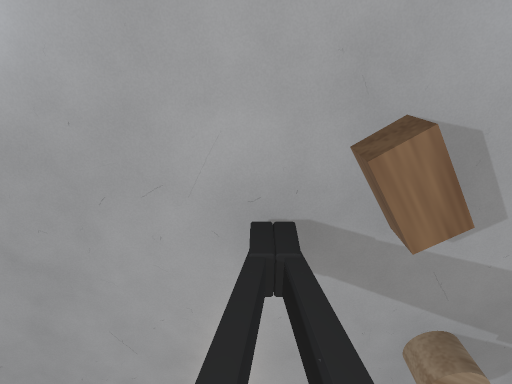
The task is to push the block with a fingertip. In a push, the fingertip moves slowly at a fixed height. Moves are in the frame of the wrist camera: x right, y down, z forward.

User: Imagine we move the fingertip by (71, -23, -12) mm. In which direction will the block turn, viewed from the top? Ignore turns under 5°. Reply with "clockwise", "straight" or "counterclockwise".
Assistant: counterclockwise

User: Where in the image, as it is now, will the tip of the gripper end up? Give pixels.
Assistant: (443, 190)

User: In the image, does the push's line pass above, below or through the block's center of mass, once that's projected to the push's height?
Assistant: Below it
